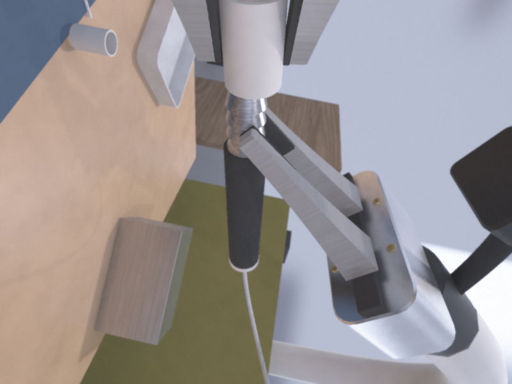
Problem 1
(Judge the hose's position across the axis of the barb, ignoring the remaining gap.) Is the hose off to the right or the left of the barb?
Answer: It's off to the right.
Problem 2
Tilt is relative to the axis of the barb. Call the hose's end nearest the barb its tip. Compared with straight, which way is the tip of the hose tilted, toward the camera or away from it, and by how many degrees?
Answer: Away from the camera, 4°
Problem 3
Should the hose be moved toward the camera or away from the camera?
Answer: away from the camera
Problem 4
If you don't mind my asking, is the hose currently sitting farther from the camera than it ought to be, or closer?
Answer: closer
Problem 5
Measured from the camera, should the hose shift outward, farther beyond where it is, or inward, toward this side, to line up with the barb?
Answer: Outward
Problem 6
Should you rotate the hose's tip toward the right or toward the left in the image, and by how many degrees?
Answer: Toward the left, 2°
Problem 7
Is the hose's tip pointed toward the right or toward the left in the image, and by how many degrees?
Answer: Toward the right, 2°
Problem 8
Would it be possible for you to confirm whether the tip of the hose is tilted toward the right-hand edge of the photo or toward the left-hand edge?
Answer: It is tilted toward the right-hand edge.
